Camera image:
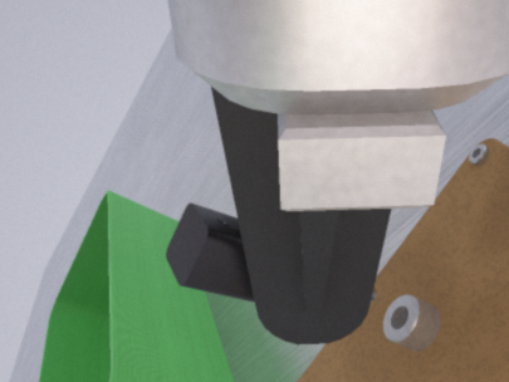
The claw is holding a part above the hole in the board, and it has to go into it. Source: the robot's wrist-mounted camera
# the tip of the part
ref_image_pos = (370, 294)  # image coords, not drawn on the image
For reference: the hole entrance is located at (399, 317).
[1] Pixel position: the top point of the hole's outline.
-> (404, 306)
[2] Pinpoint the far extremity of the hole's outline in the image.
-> (392, 314)
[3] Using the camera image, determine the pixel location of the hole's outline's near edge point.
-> (406, 321)
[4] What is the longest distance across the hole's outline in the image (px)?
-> 25
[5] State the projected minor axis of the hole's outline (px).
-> 16
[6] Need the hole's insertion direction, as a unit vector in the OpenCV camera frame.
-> [0.81, 0.33, 0.48]
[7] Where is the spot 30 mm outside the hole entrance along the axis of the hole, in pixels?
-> (302, 274)
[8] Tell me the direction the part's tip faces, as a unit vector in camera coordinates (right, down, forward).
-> [0.78, 0.18, 0.60]
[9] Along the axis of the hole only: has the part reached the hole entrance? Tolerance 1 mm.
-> no
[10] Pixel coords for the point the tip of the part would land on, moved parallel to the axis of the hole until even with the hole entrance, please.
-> (396, 306)
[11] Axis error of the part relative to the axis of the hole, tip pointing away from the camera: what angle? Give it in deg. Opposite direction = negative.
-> 9
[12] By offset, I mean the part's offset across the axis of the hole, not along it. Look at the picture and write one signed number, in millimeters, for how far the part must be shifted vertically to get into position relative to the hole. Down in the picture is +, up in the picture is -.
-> +2.2 mm
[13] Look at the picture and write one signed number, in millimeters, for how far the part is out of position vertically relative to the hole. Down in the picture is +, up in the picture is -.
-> -2.2 mm
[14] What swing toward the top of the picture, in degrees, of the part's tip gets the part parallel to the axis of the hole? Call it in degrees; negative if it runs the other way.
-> -7
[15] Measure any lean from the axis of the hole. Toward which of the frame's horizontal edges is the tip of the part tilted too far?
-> Toward the top edge
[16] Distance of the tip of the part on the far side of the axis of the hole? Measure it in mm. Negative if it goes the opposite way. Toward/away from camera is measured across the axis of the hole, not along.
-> 3.2
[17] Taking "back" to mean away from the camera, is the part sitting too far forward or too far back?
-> too far back
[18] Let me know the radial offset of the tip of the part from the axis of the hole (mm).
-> 3.9
